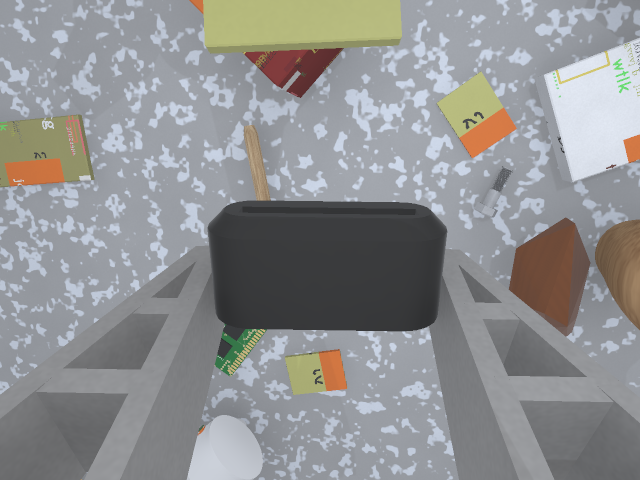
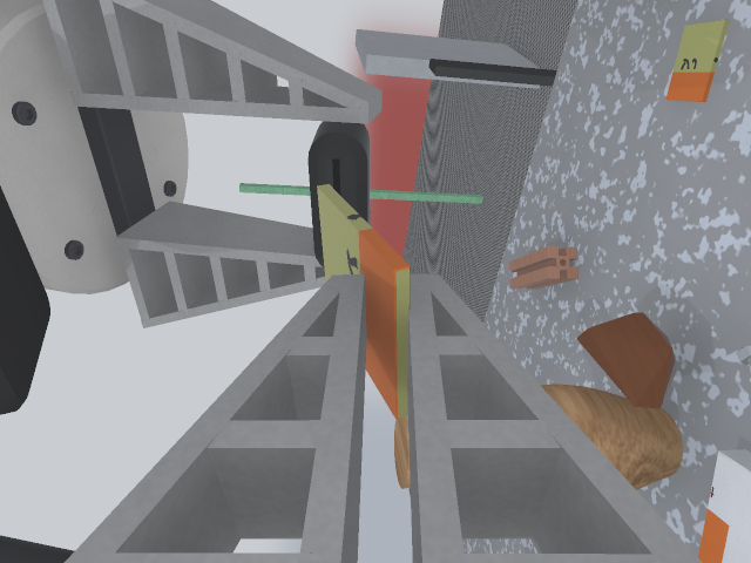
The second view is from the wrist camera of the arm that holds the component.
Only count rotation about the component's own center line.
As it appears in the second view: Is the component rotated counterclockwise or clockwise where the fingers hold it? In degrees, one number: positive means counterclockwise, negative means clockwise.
1
